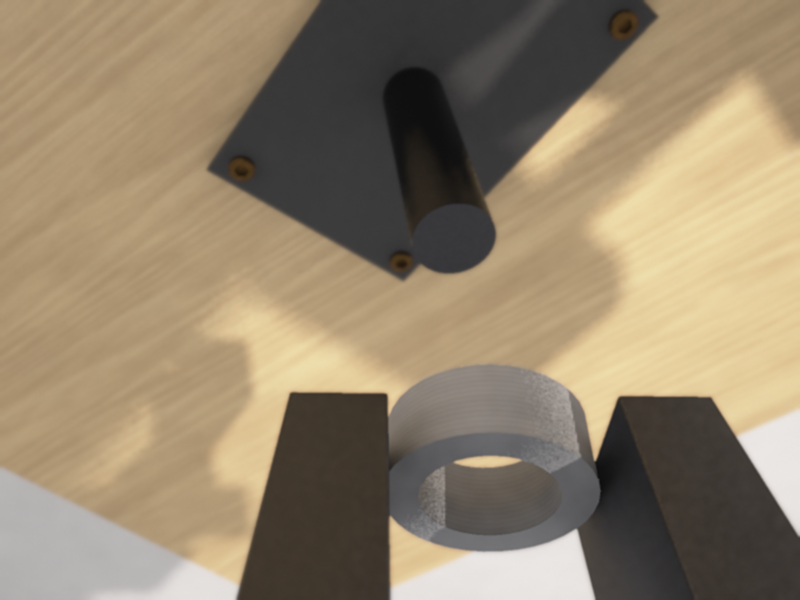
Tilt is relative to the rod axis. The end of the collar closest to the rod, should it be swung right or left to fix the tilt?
It should be swung left.
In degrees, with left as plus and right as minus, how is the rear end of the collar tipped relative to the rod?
+9°
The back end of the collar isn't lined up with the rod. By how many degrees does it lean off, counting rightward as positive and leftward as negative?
-9°
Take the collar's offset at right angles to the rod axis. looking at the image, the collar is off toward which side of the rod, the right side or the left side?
the left side
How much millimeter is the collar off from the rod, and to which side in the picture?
2.3 mm to the left
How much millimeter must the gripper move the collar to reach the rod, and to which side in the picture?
2.3 mm to the right
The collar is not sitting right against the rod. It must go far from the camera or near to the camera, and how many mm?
Far from the camera, by 2.9 mm.
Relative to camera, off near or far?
Near
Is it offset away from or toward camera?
Toward
